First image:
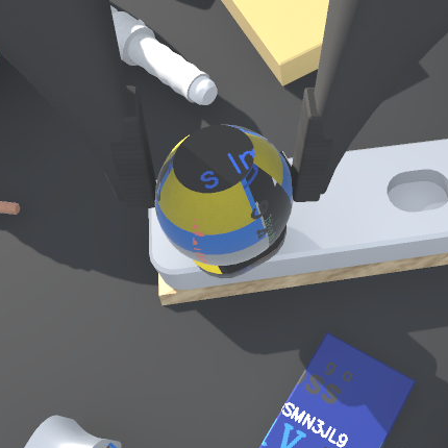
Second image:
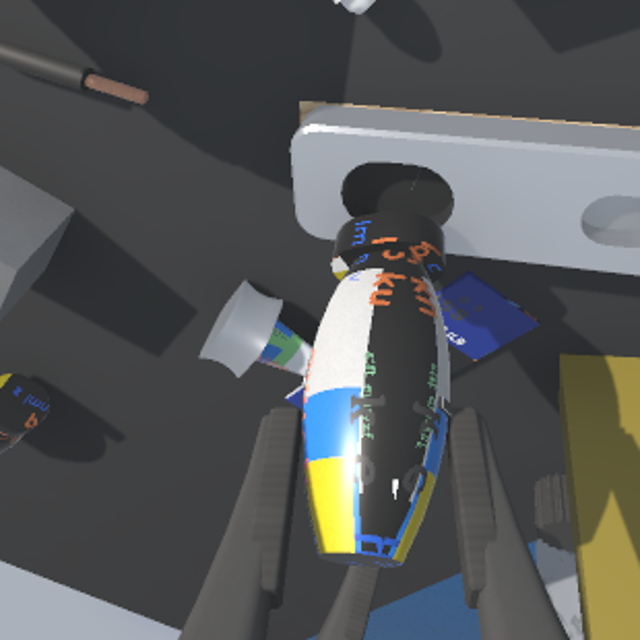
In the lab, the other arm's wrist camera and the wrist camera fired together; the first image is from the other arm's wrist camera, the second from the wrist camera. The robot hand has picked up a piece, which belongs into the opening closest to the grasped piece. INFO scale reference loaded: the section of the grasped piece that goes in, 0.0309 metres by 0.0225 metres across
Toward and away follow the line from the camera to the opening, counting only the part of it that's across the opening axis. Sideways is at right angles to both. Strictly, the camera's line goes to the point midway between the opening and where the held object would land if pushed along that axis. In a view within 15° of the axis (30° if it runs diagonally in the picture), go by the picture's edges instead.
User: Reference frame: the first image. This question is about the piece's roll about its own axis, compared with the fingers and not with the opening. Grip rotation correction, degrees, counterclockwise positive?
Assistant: -25°
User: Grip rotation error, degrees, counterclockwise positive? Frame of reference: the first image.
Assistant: +25°
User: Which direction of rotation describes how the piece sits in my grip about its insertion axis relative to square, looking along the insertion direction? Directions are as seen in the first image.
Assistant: Counterclockwise
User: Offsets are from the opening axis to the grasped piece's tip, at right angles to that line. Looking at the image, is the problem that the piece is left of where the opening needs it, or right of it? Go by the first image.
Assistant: It's left of it.
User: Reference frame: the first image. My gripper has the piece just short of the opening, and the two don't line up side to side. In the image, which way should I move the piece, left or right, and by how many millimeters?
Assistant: Right, 3.2 mm
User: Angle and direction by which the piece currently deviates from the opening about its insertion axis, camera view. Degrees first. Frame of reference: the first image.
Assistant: 23° counterclockwise
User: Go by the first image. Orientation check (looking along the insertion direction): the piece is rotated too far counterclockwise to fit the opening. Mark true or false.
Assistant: True
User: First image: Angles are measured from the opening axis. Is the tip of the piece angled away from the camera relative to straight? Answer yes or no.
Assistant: yes
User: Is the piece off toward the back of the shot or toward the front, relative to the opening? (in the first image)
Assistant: Toward the front
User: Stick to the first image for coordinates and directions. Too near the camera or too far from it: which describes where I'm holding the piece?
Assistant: Too near the camera.
